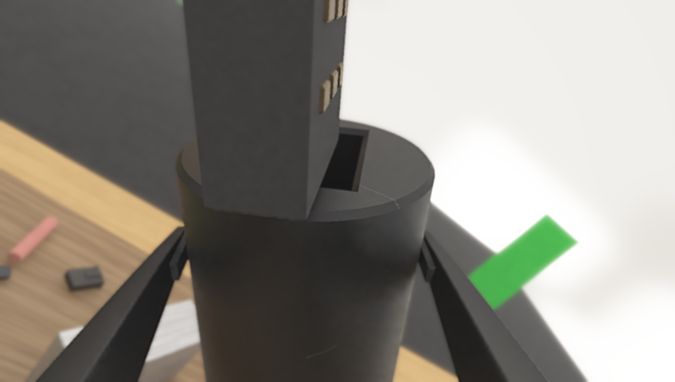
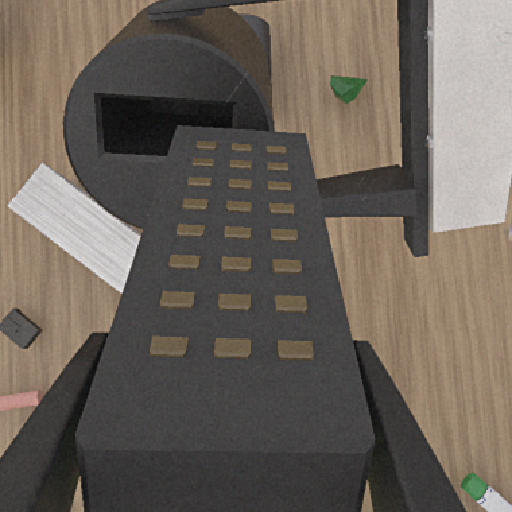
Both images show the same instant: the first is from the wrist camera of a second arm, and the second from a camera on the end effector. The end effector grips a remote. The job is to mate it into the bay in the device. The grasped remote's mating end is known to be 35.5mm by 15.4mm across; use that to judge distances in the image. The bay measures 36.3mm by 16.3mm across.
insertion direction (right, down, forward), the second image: [-0.07, -0.48, 0.87]
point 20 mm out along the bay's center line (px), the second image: (158, 155)
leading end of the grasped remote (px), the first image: (285, 171)
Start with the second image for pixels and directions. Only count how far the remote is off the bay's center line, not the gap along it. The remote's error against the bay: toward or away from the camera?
Away
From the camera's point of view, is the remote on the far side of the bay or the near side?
The far side
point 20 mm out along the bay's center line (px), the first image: (330, 64)
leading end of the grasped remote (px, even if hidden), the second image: (241, 154)
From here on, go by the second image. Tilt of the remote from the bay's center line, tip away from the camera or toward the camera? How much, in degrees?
0°
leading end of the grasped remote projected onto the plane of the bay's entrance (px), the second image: (241, 150)
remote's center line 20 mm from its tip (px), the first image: (285, 61)
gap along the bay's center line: 3.2 mm
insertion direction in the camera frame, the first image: [-0.07, 0.89, 0.46]
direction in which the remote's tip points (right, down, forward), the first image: [-0.07, 0.89, 0.46]
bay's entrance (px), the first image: (325, 150)
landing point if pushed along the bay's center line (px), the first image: (285, 186)
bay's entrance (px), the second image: (167, 131)
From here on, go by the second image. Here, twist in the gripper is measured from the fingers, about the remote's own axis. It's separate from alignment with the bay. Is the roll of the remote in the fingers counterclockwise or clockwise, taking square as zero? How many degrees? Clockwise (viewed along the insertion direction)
0°
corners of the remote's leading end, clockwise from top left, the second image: (182, 128), (301, 135), (297, 179), (182, 172)
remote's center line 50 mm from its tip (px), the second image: (237, 234)
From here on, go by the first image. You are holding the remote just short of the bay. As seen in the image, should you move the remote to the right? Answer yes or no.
Yes
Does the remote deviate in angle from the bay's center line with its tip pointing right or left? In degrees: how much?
0°
